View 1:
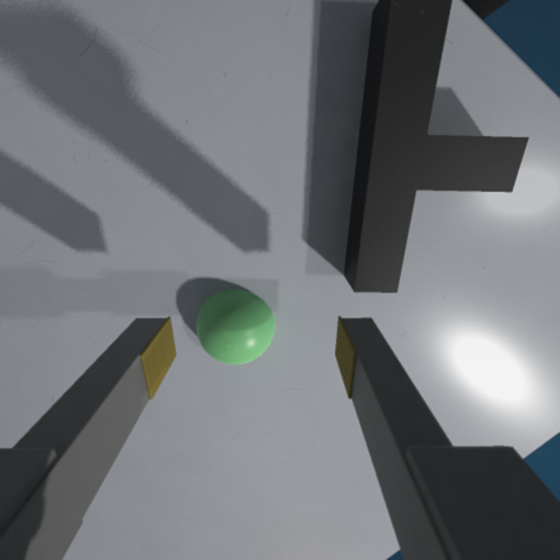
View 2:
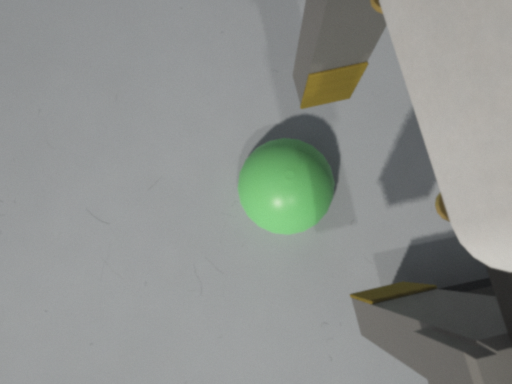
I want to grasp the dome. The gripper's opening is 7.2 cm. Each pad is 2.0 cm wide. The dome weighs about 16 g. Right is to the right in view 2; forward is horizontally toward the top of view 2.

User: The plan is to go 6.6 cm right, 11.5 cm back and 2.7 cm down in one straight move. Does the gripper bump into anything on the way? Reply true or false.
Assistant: true
